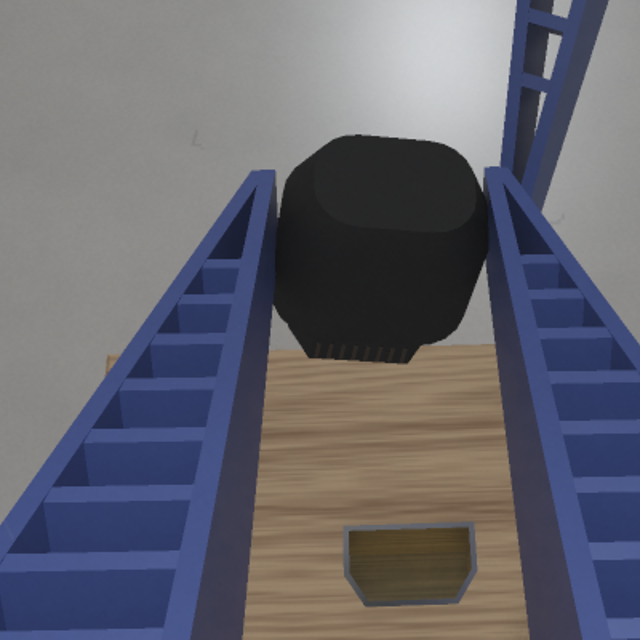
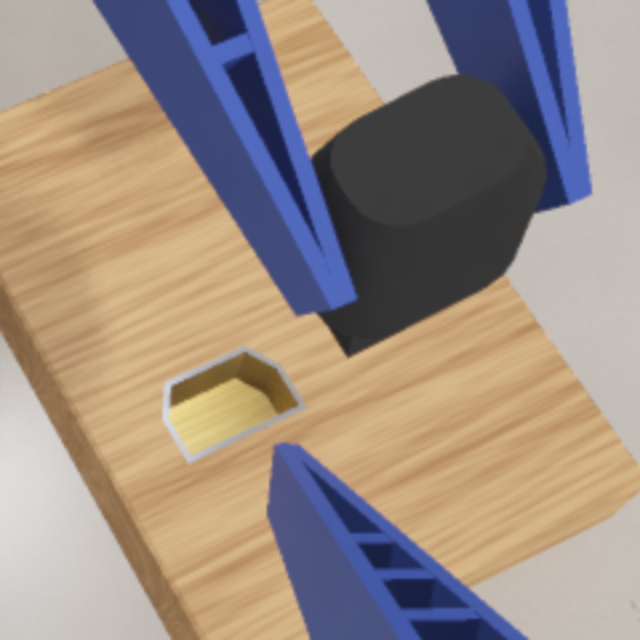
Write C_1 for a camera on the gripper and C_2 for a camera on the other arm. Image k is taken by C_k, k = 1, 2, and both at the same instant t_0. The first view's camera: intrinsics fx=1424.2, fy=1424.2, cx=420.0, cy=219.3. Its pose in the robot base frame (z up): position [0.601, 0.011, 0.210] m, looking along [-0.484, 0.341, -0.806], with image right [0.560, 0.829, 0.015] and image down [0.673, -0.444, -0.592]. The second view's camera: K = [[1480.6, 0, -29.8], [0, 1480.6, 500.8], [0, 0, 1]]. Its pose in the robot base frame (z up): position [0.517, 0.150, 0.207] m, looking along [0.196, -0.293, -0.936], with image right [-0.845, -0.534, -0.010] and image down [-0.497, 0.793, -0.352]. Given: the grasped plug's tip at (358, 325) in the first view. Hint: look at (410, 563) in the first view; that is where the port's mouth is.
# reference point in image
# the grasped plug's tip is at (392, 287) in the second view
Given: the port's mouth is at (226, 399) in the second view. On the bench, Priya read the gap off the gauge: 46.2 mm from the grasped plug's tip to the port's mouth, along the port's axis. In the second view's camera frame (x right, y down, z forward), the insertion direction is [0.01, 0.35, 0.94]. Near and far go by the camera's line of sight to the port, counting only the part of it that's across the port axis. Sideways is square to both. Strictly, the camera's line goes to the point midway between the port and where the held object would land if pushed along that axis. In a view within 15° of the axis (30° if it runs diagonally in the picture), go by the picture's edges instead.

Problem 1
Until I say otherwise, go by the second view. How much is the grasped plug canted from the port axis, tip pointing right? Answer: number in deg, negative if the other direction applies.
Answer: +6

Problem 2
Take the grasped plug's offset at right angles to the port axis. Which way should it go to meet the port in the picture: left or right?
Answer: Left

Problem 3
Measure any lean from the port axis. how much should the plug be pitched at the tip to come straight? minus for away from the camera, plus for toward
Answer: +6°

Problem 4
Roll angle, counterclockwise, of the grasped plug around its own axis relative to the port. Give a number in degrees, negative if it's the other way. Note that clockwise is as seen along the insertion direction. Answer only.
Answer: -1

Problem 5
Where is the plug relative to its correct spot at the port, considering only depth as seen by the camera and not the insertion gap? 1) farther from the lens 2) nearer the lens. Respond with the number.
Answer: 2

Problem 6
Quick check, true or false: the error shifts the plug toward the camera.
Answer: True
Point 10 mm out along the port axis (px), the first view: (411, 535)
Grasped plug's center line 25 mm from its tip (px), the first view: (389, 205)
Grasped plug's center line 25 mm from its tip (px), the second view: (422, 172)
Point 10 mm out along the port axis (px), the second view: (237, 368)
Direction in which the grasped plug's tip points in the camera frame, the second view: [0.16, 0.30, 0.94]
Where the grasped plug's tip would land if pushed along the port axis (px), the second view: (307, 448)
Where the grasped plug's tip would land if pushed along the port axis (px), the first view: (364, 491)

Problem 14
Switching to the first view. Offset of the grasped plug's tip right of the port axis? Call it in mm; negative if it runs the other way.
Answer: -6.6

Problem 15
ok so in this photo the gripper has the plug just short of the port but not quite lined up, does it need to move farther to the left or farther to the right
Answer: farther to the right
